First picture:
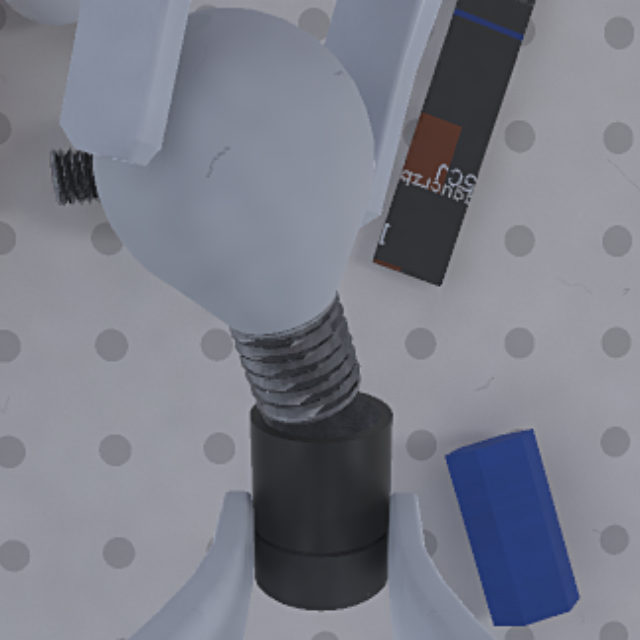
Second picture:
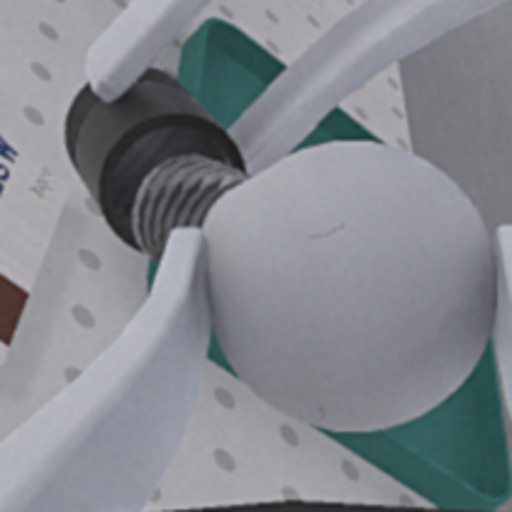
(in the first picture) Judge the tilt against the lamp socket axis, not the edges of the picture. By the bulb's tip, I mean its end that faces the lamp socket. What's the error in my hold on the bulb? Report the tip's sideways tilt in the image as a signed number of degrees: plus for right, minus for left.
14°
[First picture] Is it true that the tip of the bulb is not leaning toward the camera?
Yes
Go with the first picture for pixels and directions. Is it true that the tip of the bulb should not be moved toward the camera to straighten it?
No
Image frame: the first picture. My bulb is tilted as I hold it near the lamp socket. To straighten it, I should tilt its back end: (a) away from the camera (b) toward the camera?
a
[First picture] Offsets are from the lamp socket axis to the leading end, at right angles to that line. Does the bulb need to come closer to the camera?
Yes.
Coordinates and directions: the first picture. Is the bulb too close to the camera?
No.
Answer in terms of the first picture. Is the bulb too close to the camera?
No.
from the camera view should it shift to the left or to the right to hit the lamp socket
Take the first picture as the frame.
to the right
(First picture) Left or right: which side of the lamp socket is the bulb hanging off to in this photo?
left
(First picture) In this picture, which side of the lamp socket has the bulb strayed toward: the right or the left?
It has strayed toward the left.
